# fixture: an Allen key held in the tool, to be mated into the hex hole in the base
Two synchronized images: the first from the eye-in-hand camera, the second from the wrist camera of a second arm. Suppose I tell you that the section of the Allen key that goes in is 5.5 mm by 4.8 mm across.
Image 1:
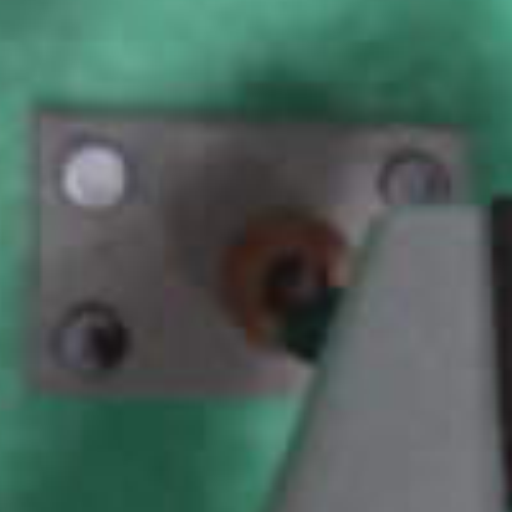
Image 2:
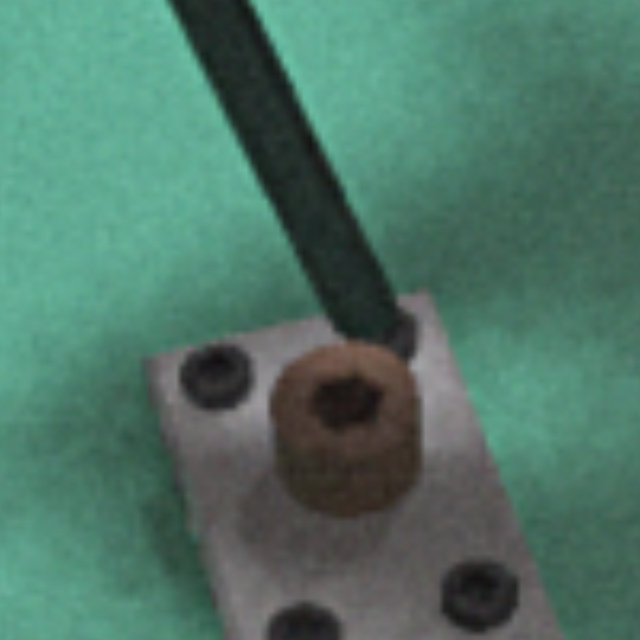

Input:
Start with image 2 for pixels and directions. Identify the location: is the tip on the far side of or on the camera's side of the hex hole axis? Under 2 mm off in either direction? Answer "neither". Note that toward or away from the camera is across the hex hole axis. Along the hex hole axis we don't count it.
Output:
neither
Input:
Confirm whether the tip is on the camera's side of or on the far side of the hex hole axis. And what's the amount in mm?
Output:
far side, 0.2 mm
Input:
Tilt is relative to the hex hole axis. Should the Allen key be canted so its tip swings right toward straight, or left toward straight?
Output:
Left
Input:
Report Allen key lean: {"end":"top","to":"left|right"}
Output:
{"end":"top","to":"left"}
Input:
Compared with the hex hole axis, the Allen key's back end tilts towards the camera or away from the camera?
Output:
away
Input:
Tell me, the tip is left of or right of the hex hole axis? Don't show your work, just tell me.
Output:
right
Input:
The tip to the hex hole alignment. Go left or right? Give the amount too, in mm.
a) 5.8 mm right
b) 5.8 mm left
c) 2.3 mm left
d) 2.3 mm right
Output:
c
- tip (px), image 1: (306, 332)
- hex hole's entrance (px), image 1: (296, 288)
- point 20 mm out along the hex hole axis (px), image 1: (329, 325)
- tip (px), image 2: (368, 321)
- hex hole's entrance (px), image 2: (345, 400)
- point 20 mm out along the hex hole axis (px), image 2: (331, 232)
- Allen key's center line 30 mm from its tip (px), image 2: (223, 29)
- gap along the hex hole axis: 9.1 mm
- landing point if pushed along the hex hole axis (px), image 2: (373, 395)
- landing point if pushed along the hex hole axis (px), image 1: (292, 315)
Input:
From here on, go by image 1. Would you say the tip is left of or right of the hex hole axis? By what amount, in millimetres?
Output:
left, 0.4 mm
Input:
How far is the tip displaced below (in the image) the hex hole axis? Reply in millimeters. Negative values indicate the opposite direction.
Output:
2.3
